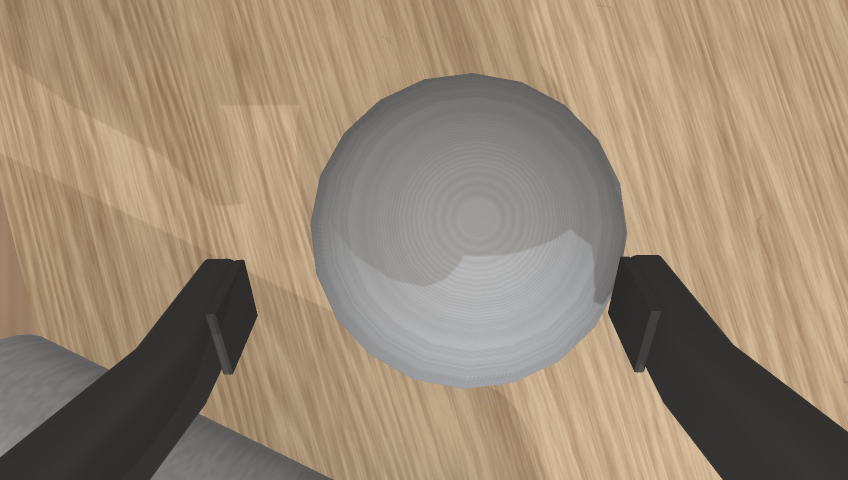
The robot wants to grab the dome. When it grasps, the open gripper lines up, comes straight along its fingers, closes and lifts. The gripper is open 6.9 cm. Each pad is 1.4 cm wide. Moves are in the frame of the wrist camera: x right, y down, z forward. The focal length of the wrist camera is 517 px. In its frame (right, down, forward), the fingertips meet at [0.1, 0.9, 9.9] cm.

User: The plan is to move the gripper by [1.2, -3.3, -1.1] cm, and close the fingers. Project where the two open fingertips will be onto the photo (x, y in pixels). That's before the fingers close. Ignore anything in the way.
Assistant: [303, 102] and [708, 97]

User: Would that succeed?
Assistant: No
